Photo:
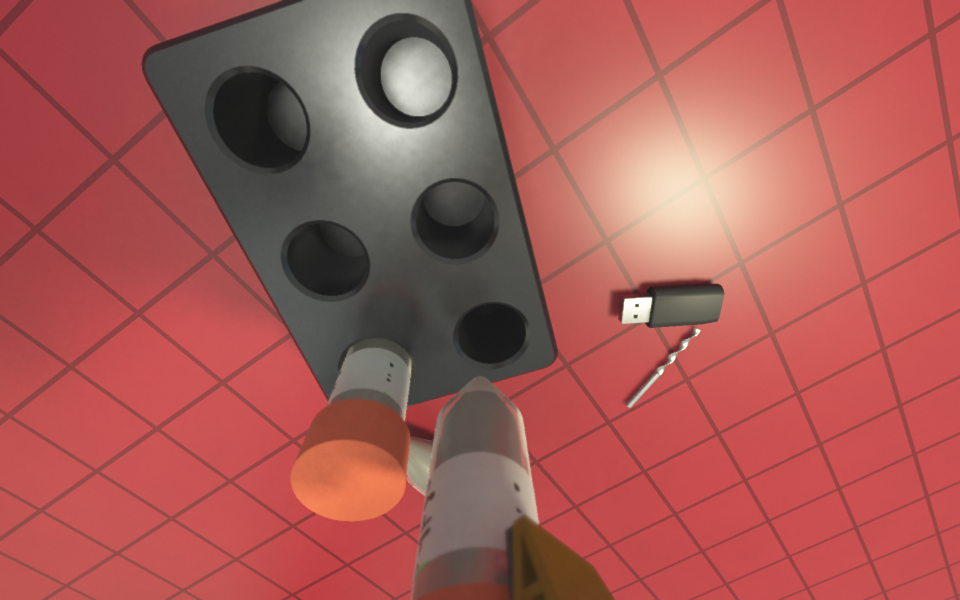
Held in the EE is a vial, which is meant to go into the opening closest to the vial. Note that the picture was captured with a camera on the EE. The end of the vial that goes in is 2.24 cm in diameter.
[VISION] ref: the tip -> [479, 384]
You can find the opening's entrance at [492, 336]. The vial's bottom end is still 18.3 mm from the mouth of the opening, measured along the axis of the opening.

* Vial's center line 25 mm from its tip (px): [479, 440]
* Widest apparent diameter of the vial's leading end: 19 px
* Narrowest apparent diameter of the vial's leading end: 16 px
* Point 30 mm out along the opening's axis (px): [502, 393]
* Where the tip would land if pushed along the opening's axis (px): [476, 351]

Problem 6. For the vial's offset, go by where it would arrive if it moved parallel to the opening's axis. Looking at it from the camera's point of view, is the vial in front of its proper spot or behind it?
behind

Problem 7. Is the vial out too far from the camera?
Yes

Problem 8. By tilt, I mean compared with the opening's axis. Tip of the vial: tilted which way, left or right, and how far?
3° to the right

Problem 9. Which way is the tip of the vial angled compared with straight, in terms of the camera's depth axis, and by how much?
Away from the camera, 4°

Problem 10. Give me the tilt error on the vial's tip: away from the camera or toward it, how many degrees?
Away from the camera, 4°
